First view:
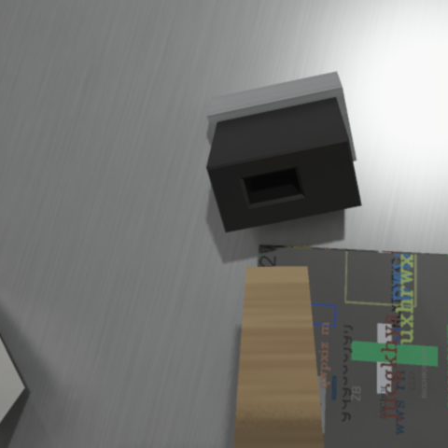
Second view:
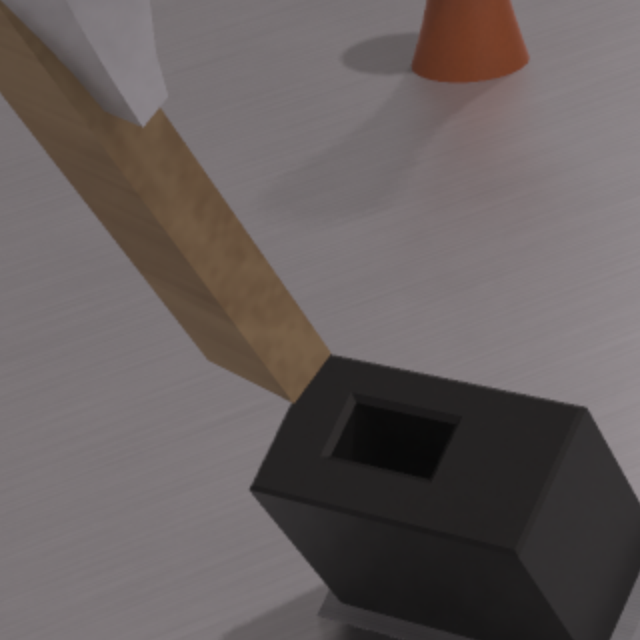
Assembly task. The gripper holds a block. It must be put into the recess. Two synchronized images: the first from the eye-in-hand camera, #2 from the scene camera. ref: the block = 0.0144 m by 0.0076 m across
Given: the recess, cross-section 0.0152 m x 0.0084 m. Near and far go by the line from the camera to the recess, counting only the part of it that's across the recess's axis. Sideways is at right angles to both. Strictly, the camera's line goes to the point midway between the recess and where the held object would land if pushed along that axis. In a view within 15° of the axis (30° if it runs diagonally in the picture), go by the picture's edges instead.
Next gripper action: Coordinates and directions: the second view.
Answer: Turn the block 13° anticlockwise, as seen from its rear end. Move the block 6.4 mm to the right and 3.8 mm away from the viewer. Then slide it straight in.
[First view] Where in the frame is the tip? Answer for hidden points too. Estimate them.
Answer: (276,279)
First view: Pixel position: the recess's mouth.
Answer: (272,188)
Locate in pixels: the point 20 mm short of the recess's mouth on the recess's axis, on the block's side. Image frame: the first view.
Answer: (272,225)
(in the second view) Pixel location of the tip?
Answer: (269,357)
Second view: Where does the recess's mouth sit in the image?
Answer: (390,437)
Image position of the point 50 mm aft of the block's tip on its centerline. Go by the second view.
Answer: (86,109)
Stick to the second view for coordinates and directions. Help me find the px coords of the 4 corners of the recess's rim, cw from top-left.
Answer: (353,399), (453,420), (427,476), (328,453)
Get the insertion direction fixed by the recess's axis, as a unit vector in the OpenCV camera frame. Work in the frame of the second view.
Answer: [0.44, 0.42, 0.79]
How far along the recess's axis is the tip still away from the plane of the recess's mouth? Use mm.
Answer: 32.1 mm
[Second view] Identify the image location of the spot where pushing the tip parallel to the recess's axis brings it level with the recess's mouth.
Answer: (363,484)
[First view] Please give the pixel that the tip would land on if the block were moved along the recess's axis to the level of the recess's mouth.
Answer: (276,210)
